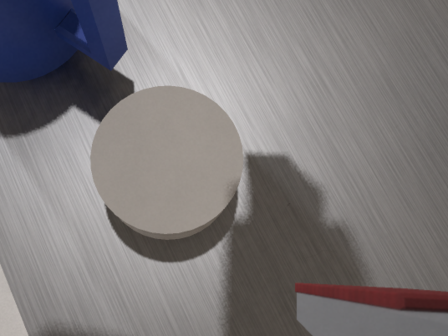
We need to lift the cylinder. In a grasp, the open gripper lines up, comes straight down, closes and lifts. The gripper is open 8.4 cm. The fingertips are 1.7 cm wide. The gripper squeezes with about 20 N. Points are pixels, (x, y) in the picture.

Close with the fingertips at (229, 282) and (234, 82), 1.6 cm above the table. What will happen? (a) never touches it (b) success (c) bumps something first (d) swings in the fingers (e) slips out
e
